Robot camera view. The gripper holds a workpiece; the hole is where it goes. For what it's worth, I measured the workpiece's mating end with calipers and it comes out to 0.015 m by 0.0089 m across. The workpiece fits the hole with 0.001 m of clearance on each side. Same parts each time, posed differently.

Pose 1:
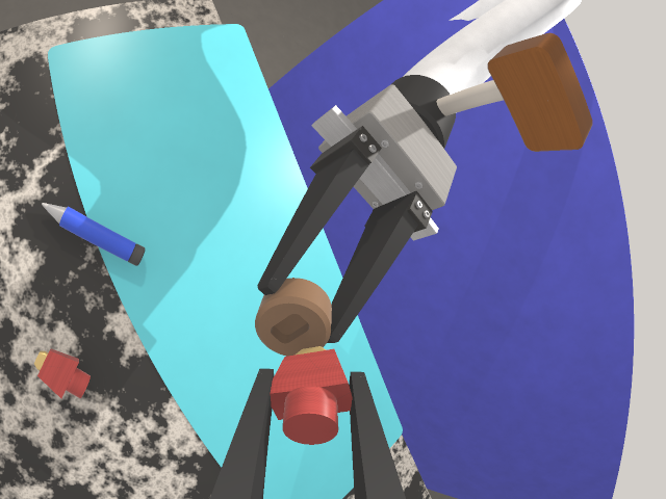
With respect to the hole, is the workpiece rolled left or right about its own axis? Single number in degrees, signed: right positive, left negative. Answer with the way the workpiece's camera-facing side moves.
27
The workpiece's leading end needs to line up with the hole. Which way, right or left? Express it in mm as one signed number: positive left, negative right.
11.6
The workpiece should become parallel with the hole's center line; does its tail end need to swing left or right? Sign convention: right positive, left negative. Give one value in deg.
-3
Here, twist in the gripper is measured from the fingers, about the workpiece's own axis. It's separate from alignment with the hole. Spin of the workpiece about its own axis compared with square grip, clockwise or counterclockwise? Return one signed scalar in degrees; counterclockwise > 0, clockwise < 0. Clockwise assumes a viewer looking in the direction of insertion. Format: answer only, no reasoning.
15
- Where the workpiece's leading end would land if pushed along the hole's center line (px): [312, 350]
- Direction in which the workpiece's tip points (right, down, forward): [-0.03, -0.42, 0.91]

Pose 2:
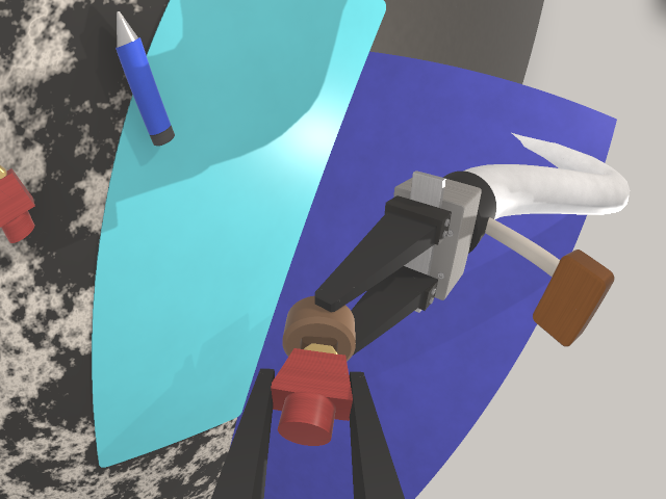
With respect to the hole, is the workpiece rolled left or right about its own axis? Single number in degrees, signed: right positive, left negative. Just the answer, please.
0
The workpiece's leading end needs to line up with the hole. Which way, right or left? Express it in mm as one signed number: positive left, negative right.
1.3
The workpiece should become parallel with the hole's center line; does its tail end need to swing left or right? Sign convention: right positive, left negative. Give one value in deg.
6
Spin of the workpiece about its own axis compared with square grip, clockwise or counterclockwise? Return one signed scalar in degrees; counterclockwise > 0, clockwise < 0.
1
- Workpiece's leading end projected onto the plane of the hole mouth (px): [322, 343]
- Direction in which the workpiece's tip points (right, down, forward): [0.13, -0.55, 0.83]

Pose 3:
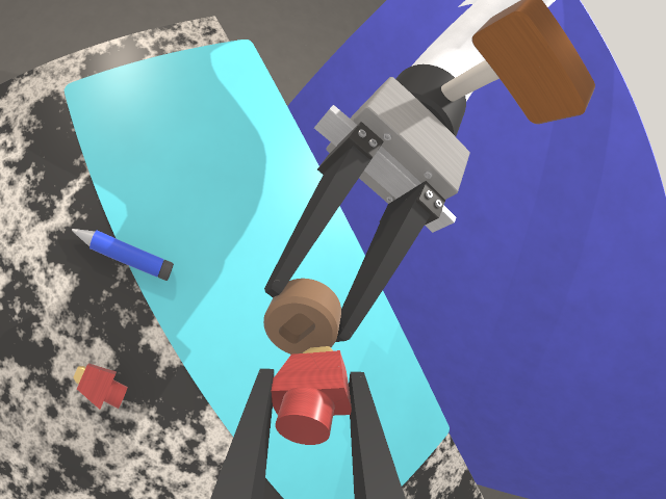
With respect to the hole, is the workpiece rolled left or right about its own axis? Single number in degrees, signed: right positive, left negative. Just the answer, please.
33
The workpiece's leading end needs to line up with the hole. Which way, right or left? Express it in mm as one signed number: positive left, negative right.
13.1
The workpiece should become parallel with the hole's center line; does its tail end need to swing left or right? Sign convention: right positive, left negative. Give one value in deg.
0
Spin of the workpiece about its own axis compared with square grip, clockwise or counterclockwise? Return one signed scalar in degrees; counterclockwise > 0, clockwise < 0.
17
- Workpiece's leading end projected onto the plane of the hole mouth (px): [321, 349]
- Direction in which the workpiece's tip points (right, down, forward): [0.13, -0.45, 0.88]

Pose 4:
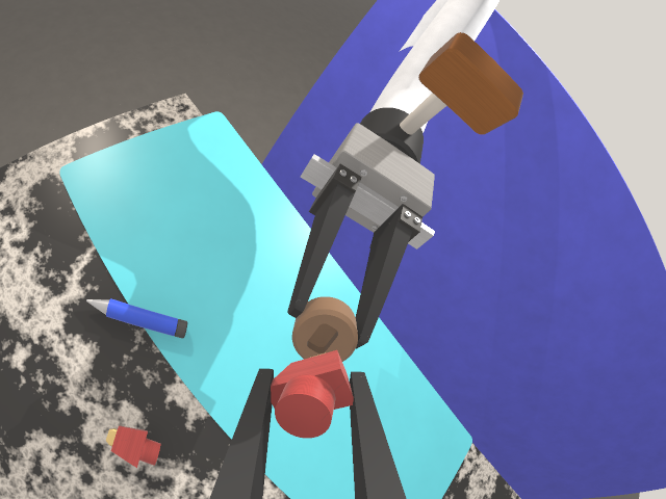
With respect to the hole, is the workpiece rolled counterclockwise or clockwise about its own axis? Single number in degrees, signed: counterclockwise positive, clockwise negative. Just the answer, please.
-34
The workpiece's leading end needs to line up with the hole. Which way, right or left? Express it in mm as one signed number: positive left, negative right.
-0.2
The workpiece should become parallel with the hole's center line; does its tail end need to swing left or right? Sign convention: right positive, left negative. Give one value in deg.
7
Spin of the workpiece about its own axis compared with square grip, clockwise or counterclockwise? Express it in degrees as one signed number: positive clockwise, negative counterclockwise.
-24
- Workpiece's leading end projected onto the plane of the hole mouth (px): [322, 338]
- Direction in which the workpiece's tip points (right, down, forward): [0.11, -0.17, 0.98]

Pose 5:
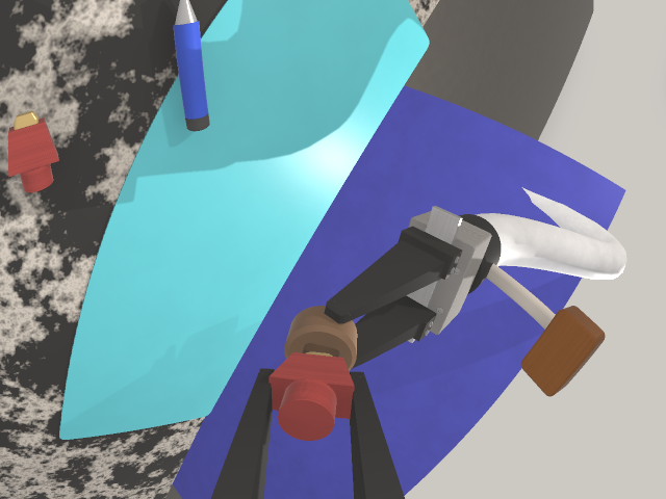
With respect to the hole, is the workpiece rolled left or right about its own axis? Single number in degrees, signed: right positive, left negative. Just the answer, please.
-10
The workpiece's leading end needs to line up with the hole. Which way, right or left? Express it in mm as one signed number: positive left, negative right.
-0.5
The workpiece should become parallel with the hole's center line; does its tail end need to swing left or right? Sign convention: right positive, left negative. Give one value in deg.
2
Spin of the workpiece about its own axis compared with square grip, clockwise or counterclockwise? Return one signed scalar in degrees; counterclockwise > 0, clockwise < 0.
-1
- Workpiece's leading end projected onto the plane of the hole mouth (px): [319, 354]
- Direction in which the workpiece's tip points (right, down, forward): [0.08, -0.25, 0.97]

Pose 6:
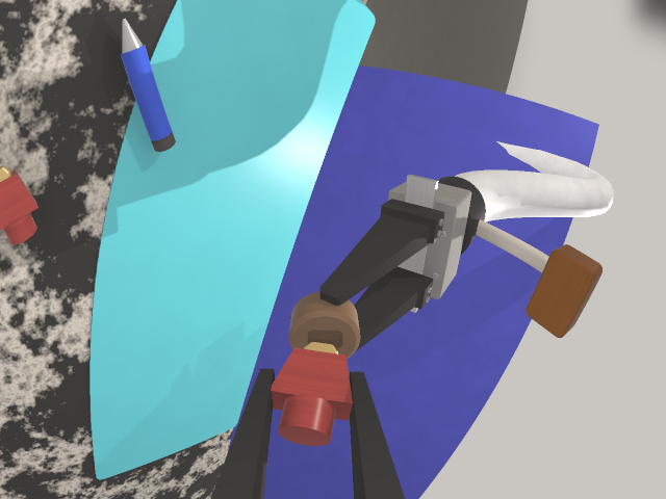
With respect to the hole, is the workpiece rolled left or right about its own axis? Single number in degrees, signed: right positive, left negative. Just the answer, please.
0
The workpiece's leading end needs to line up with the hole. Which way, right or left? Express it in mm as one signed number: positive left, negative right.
-1.4
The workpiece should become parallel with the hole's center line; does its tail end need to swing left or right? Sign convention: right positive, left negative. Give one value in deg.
9
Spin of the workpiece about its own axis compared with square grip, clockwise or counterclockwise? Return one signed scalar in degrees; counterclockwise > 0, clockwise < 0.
1
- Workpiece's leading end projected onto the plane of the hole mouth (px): [322, 334]
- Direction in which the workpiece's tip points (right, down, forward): [0.14, -0.61, 0.78]
